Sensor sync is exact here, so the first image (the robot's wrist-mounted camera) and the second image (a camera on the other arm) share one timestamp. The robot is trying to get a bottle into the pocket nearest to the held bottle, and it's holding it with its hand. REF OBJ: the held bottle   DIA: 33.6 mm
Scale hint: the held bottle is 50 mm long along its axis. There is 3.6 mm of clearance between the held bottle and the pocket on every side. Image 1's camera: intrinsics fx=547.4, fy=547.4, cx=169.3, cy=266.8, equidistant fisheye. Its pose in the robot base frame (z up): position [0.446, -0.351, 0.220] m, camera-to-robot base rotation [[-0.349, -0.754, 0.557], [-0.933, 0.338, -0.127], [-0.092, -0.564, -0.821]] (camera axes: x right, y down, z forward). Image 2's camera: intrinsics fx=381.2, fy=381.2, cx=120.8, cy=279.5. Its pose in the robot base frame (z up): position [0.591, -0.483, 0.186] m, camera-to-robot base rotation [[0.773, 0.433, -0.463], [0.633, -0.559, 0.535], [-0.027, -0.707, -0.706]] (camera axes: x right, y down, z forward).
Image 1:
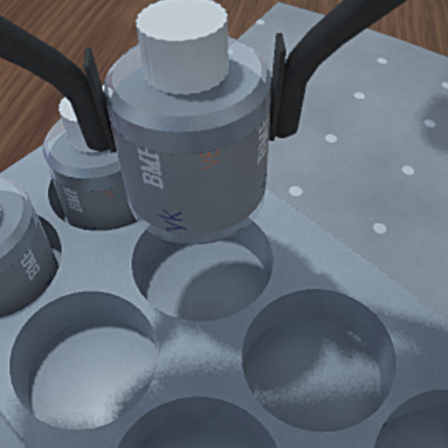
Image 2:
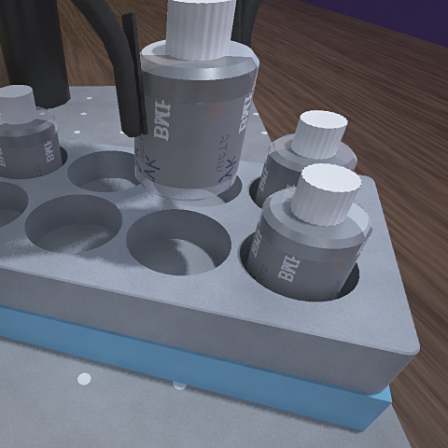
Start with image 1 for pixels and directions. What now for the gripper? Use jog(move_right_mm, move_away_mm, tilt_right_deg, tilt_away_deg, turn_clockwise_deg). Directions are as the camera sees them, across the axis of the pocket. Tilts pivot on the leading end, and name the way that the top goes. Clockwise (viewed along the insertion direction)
jog(0.0, 0.0, 0, 0, 0)
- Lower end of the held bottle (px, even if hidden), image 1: (197, 195)
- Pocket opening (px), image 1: (202, 258)
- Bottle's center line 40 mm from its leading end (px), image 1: (185, 59)
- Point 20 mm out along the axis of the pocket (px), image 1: (198, 213)
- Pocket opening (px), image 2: (178, 239)
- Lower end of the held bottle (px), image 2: (184, 176)
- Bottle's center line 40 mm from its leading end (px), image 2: (197, 41)
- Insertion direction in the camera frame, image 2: [0.03, 0.71, 0.71]
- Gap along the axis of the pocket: 27.1 mm
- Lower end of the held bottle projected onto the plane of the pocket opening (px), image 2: (178, 239)
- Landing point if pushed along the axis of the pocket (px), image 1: (202, 258)
